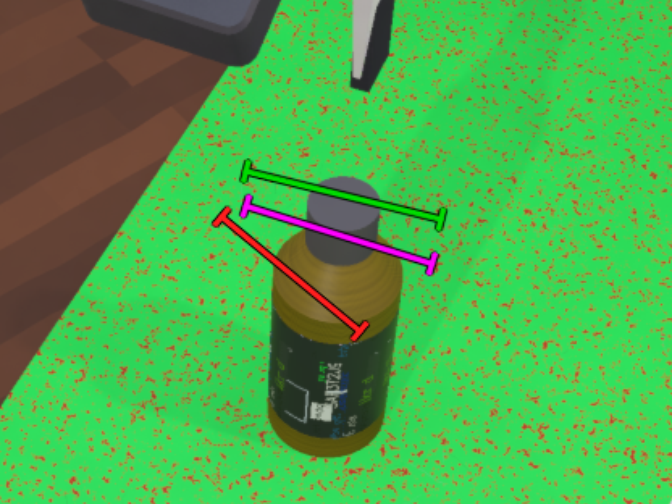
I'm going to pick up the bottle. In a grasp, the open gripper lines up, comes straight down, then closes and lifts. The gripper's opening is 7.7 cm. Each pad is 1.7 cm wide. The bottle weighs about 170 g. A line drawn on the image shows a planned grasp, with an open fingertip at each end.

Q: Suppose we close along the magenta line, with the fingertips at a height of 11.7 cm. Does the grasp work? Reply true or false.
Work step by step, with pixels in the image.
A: Open fingertips: (246, 206) and (432, 263)
Way in: clear.
The fingers overlap it by 1.8 cm from their tips.
Width at the pads: 2.7 cm
Once gripped, the pads press on it head-on.
Weight: about 170 g
Center of mass: (332, 329), 0.1 cm horizontally from the middle of where it's gripped
The pads can hold that.
Answer: true
